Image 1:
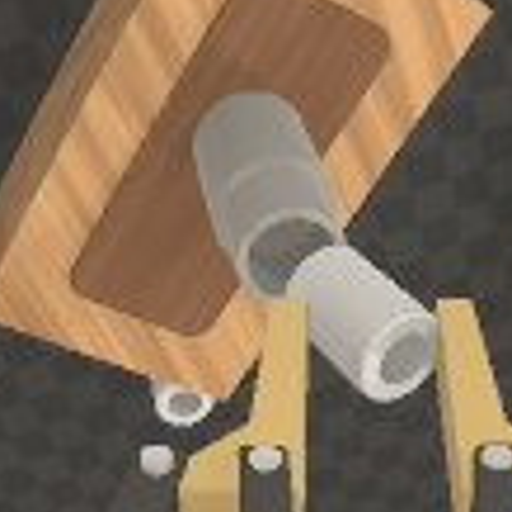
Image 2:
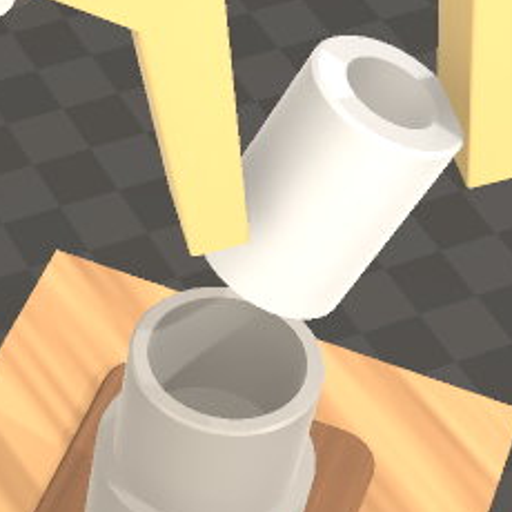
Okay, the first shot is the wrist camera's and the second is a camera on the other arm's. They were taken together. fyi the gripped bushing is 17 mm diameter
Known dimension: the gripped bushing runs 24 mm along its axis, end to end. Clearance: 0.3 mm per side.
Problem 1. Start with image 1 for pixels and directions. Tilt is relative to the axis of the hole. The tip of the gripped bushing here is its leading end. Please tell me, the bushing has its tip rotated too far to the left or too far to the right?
Too far to the left.
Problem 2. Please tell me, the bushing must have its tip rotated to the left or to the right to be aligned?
To the right.
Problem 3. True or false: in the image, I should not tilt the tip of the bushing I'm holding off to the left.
True
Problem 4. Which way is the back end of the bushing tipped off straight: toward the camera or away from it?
The back end is tipped away from the camera.
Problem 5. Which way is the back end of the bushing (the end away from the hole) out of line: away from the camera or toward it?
Away from the camera
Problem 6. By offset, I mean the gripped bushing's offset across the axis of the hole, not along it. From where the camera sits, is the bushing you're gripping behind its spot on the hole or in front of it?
In front
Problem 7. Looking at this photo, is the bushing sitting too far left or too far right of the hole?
It's sitting too far right.
